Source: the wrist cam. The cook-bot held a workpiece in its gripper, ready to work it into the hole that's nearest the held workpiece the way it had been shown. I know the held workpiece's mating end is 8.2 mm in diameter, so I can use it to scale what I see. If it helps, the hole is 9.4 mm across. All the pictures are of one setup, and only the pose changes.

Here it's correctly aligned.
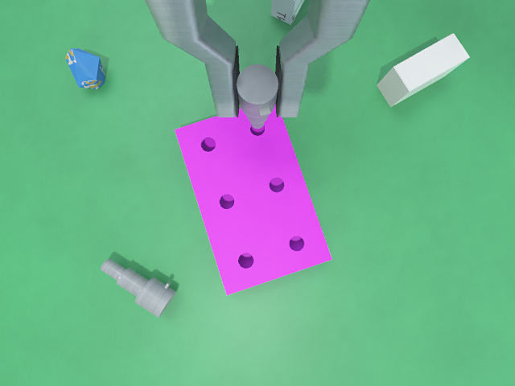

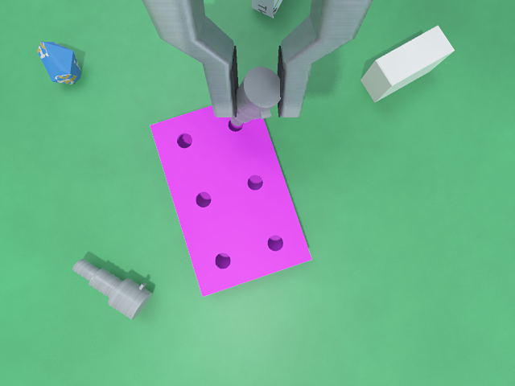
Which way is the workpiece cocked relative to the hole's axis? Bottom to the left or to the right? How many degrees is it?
17° left
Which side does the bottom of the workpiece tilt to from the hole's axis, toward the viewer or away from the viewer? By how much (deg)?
7° away
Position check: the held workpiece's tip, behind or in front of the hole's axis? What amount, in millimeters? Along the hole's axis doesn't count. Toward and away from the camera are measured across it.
0 mm
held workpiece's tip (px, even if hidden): (237, 119)

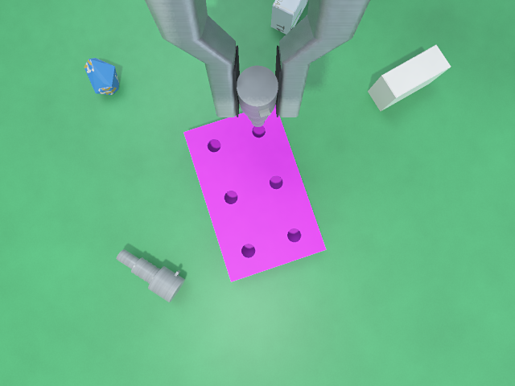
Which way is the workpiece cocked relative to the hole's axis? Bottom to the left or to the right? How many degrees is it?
0°
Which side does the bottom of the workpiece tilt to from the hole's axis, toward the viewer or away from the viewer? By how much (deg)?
2° away
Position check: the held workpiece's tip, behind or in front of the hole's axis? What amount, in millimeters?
3 mm in front
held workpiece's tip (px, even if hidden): (257, 120)

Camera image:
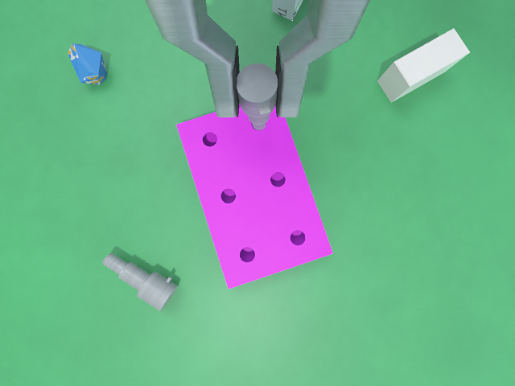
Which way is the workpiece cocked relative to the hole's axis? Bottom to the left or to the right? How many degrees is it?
1° right
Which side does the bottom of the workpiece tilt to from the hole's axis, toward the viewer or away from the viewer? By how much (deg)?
2° toward
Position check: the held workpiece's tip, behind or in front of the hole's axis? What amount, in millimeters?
4 mm in front
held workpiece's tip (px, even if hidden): (259, 123)
